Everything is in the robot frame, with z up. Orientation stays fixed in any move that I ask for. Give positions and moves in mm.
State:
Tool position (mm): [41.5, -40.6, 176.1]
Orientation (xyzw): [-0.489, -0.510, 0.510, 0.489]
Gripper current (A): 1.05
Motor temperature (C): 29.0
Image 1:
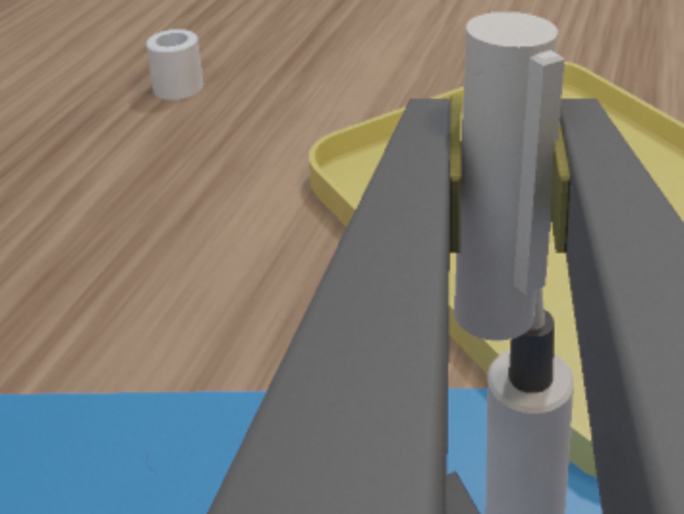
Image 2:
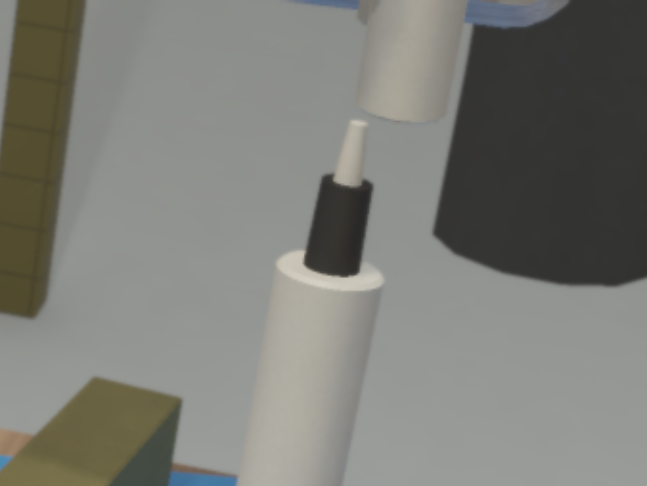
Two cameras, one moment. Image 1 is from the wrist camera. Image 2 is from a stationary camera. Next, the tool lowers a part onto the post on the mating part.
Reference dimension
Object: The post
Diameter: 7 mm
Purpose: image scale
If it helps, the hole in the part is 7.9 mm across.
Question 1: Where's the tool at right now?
[41.5, -40.6, 176.1]

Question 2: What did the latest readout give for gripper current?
1.05 A

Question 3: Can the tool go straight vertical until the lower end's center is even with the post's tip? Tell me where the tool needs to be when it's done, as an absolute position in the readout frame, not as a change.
[41.5, -40.6, 175.6]
